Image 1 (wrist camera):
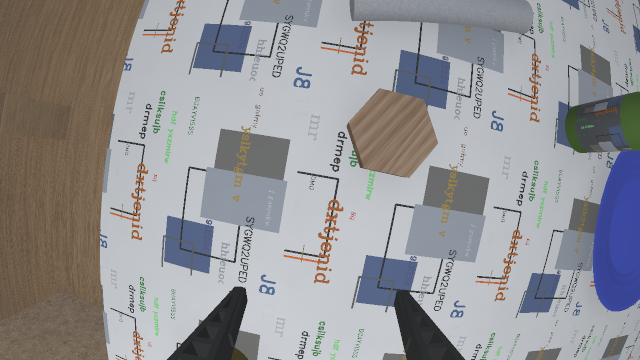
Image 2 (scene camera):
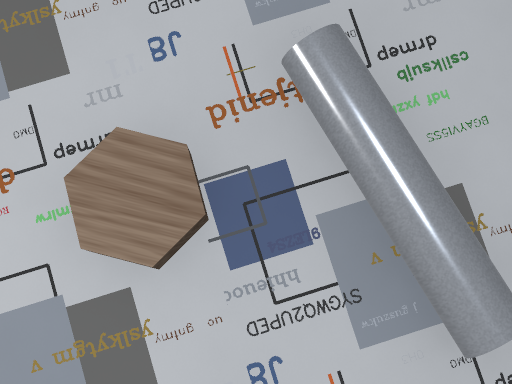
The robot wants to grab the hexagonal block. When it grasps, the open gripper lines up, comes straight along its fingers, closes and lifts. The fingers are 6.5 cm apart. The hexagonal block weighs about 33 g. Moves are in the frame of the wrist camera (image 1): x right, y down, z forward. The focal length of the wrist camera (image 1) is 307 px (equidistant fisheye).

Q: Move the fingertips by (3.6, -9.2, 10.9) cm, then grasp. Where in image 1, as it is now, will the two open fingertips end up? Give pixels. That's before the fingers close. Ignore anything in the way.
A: (324, 125) and (406, 128)

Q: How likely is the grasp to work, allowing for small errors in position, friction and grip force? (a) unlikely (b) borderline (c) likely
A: a

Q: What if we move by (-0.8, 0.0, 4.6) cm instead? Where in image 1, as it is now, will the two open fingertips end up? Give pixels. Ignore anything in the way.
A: (250, 265) and (362, 268)

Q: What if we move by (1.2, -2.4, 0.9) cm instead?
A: (275, 238) and (418, 240)
